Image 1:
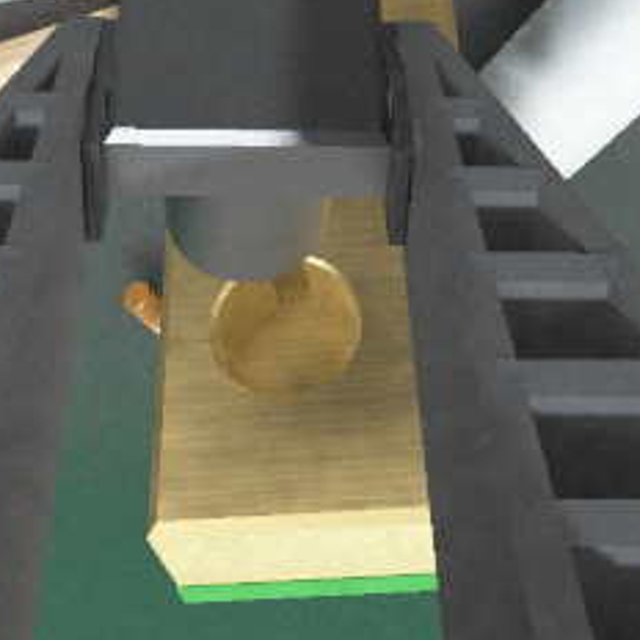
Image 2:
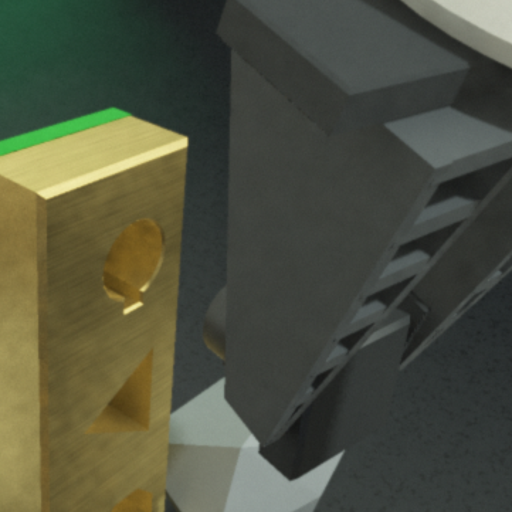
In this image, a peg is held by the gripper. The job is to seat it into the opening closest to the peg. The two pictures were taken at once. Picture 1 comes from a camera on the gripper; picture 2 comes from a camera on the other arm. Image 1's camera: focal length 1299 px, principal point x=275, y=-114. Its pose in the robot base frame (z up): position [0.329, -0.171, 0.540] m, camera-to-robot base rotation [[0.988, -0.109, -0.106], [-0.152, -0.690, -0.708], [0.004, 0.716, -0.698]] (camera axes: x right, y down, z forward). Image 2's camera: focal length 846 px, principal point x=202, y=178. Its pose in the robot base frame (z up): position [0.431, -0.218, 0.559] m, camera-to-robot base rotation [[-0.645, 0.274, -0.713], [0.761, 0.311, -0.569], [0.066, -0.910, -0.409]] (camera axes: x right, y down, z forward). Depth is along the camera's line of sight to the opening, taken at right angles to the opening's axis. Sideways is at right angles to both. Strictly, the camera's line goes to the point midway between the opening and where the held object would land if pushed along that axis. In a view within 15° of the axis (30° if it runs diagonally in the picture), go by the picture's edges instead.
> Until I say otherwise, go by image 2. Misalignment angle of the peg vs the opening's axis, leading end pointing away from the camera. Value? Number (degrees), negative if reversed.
7
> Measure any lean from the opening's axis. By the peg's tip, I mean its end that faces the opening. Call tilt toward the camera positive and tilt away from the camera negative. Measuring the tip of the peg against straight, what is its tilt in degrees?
-7°
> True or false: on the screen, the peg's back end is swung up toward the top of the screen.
False
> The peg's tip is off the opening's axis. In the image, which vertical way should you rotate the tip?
Down
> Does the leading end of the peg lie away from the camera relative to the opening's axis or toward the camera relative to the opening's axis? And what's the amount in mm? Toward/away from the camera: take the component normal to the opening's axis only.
0.0 mm
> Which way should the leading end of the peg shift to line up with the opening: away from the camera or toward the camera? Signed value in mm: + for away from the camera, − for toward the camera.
0.0
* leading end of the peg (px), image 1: x=246, y=208
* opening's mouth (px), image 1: x=284, y=323
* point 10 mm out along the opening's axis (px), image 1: x=273, y=289
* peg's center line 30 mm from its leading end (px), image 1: x=249, y=47
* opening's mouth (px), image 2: x=135, y=260
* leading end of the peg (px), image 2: x=237, y=312
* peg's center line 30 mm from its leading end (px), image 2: x=342, y=390
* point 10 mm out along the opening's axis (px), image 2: x=167, y=276
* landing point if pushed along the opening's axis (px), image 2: x=135, y=260
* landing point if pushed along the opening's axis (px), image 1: x=284, y=324
